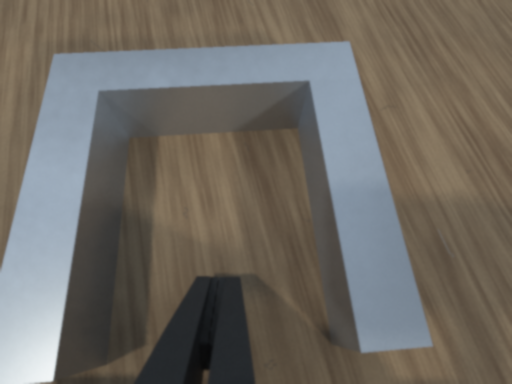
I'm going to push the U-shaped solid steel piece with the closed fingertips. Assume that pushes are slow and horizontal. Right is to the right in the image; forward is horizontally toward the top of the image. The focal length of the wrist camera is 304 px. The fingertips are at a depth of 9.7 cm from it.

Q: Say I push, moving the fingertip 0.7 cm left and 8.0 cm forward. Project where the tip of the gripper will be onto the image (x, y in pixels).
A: [211, 90]

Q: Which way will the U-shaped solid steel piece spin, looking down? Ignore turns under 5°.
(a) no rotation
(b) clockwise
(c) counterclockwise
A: a
